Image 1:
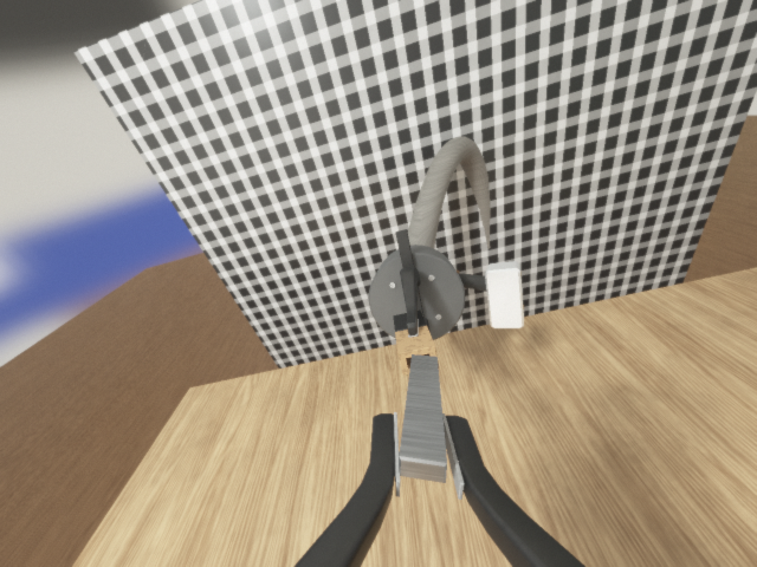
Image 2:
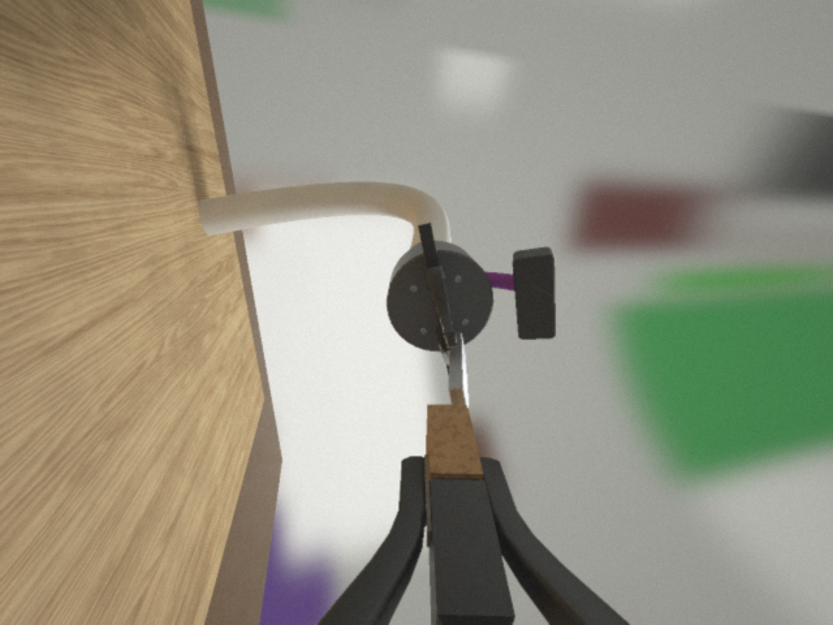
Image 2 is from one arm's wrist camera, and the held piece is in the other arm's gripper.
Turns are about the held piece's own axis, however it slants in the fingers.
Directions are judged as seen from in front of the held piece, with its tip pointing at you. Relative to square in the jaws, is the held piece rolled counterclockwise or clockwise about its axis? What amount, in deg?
1 deg counterclockwise
